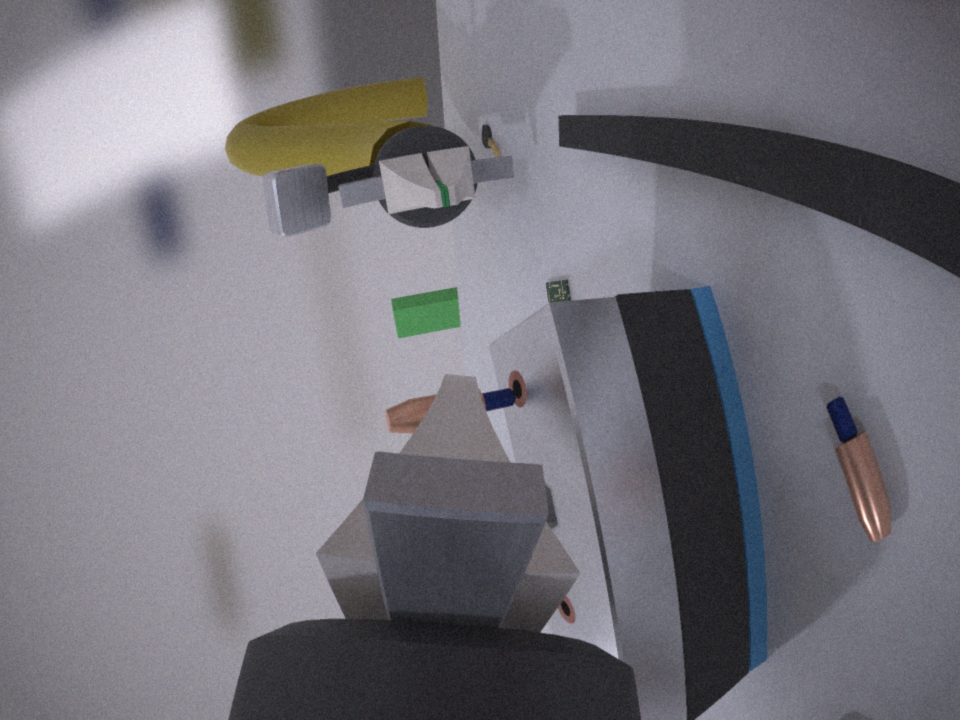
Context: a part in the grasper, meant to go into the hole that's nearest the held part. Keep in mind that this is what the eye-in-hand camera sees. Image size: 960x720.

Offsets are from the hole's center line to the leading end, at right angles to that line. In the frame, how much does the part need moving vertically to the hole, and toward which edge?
1.9 mm, toward the top edge
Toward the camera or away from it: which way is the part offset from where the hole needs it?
Away
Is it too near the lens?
No
